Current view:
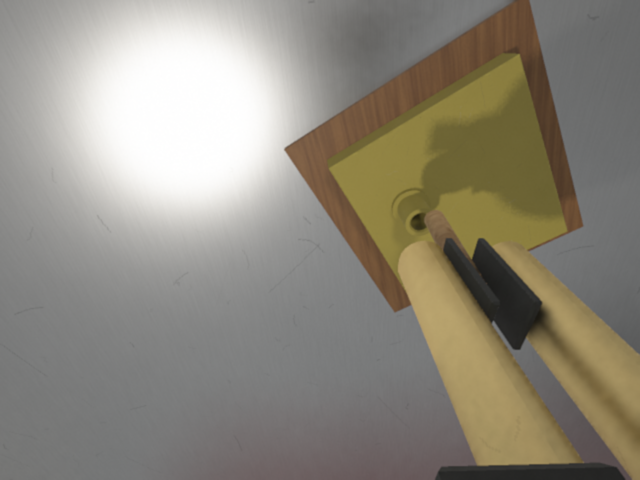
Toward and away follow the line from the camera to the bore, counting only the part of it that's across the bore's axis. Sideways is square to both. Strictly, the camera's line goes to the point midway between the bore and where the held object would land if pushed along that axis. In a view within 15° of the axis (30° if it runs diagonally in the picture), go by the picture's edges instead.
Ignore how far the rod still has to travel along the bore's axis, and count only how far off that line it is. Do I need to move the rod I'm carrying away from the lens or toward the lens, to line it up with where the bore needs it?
I need to move it away from the lens.
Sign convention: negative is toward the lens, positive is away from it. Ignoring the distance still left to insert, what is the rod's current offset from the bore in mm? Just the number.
-2.3
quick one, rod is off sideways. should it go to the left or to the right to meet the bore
to the left
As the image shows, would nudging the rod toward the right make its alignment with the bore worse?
Yes
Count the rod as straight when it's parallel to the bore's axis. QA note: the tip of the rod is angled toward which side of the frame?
Right
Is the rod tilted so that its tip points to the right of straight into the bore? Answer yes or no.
yes
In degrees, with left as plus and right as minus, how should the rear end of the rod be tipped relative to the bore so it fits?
-4.0°
